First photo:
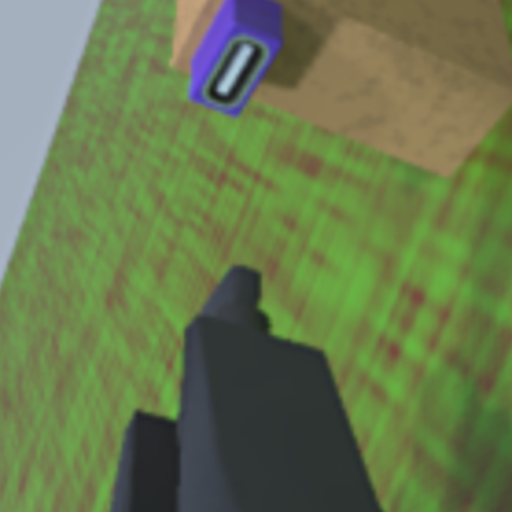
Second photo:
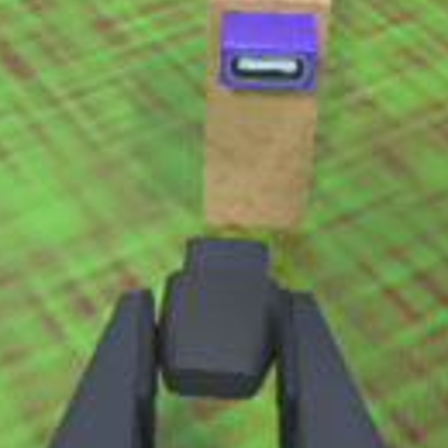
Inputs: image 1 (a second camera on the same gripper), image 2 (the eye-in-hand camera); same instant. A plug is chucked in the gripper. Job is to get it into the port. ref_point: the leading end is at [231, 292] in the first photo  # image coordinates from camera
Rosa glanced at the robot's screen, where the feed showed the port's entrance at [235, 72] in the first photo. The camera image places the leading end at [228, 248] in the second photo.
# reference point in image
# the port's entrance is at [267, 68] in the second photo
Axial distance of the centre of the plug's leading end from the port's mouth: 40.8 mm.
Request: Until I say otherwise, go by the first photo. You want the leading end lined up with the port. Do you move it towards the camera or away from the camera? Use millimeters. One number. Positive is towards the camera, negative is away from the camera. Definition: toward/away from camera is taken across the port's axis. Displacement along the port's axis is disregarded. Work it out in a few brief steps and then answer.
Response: The first photo: leading end at [231, 292], port at [235, 72]
The second photo: leading end at [228, 248], port at [267, 68]
Let g be the gap along the axis, d the offset away from the first photo's camera, and s the offset to the right in the first photo
s ≈ 0.5 mm
In the first photo it looks 29.4 mm out along the axis: 0.6 g + 0.8 d = 29.4
In the second photo it looks -5.6 mm across the axis (right is positive): -0.93 d + 0.36 s = -5.6
Solving: g = 40.7 mm, d = 6.2 mm
=> 6.2

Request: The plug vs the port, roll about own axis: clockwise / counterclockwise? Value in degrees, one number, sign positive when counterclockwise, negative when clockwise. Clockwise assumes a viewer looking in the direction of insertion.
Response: 2

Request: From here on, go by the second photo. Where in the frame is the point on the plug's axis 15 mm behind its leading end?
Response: [218, 323]

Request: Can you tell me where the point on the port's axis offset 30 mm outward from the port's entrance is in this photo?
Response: [266, 185]

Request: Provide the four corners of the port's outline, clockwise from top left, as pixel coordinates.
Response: [231, 54], [305, 57], [302, 82], [229, 78]

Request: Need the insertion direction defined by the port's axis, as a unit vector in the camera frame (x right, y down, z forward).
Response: [0.04, -0.74, 0.67]

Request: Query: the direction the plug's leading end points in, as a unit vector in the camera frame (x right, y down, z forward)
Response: [0.10, -0.72, 0.68]

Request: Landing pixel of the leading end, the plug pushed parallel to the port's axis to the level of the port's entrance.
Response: [234, 81]

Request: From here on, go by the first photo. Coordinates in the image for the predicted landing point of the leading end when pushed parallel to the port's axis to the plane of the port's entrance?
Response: [237, 104]

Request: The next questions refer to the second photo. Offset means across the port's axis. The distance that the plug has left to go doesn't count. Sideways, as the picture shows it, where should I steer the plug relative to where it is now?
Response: Further right

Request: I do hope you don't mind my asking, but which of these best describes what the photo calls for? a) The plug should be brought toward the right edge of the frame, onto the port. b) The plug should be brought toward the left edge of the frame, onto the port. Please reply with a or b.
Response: a
